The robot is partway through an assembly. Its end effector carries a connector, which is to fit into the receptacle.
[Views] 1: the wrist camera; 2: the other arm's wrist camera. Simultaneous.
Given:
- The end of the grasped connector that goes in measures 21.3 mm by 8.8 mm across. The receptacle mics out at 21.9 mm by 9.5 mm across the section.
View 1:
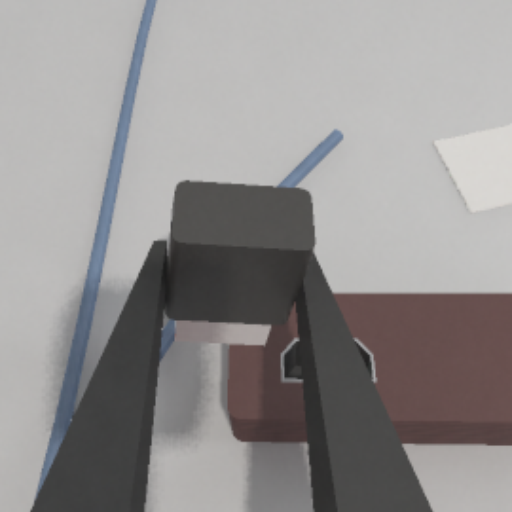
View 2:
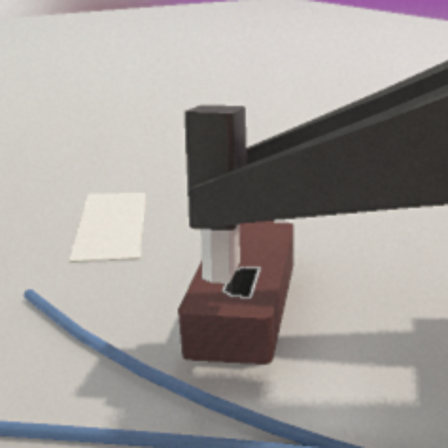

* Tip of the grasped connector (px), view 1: (220, 325)
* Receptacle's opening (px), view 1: (327, 359)
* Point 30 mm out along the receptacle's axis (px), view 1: (332, 307)
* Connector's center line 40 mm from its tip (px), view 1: (238, 240)
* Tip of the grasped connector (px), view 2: (221, 272)
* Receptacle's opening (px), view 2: (241, 281)
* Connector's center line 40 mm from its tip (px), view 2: (217, 142)
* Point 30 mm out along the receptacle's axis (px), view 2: (238, 203)
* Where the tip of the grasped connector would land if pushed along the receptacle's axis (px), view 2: (223, 317)
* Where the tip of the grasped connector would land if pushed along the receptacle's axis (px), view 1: (224, 352)

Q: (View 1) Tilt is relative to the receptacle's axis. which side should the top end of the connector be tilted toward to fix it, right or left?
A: left

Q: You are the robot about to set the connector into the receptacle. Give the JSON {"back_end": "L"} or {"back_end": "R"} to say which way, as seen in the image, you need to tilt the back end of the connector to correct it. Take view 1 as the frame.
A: {"back_end": "L"}

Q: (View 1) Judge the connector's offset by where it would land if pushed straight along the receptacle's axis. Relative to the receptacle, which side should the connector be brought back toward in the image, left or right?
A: Right

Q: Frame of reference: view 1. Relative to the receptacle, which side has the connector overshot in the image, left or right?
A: Left

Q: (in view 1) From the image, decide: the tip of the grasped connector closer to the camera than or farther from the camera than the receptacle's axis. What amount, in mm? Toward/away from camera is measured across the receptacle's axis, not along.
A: Farther, 2.1 mm

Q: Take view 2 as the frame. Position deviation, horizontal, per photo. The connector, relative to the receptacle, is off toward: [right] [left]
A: Left

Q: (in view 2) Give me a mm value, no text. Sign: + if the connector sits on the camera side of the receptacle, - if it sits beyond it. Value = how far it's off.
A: 25.3

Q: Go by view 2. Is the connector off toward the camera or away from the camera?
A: toward the camera
